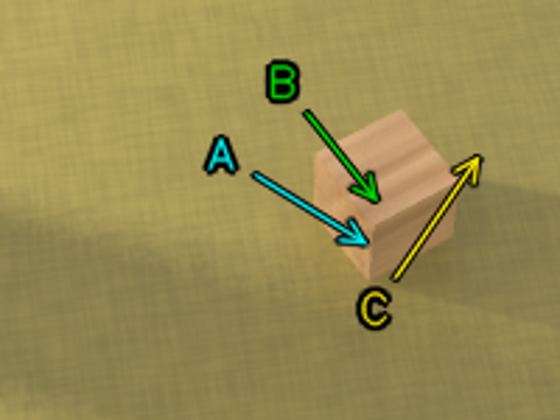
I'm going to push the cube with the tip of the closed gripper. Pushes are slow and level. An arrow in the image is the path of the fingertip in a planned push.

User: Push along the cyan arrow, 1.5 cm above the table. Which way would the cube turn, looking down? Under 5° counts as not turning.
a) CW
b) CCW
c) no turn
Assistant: b
